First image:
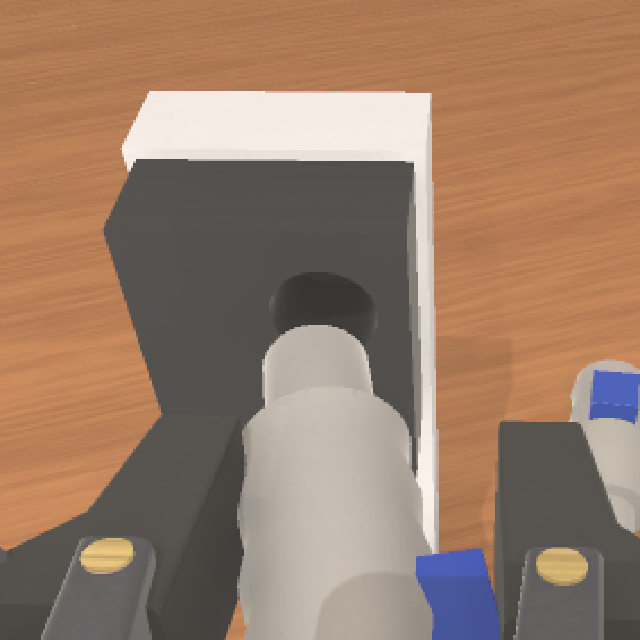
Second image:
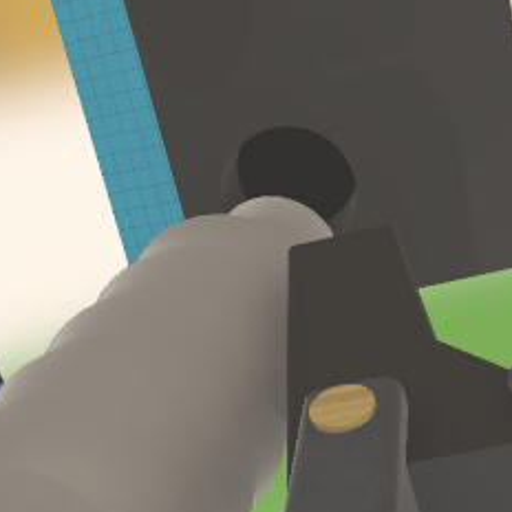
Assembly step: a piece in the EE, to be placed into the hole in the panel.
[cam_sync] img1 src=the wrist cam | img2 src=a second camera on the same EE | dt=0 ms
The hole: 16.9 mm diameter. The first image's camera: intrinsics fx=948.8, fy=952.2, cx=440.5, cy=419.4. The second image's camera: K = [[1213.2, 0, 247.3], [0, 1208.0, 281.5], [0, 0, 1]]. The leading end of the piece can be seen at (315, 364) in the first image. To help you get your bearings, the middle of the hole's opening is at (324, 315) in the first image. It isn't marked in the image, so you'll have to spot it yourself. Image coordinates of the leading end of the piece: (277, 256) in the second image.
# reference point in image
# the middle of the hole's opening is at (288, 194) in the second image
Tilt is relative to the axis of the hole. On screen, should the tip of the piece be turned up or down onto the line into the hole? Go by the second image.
down

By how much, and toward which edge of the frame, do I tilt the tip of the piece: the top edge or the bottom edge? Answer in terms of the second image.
6° toward the bottom edge

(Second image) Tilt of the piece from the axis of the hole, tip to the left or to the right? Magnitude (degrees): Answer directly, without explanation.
Right, 10 degrees

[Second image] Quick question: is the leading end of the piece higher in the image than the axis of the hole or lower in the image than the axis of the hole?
Lower

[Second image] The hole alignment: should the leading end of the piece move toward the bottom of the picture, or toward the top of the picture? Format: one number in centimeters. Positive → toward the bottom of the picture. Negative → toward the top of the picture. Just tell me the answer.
-0.41
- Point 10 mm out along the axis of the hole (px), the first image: (316, 359)
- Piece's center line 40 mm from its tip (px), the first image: (339, 590)
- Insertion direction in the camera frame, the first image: [0.03, -0.73, 0.69]
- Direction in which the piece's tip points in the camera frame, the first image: [-0.16, -0.67, 0.72]
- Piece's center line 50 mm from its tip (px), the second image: (108, 483)
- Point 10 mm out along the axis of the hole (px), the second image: (281, 211)
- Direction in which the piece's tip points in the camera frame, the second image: [0.28, -0.37, 0.89]
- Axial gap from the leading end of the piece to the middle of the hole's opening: 1.53 cm
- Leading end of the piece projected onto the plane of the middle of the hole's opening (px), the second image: (288, 225)
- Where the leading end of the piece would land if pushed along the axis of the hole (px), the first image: (328, 295)

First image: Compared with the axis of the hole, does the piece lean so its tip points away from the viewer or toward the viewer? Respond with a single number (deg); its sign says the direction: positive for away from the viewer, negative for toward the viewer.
+6

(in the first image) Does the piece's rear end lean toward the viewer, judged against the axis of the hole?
Yes
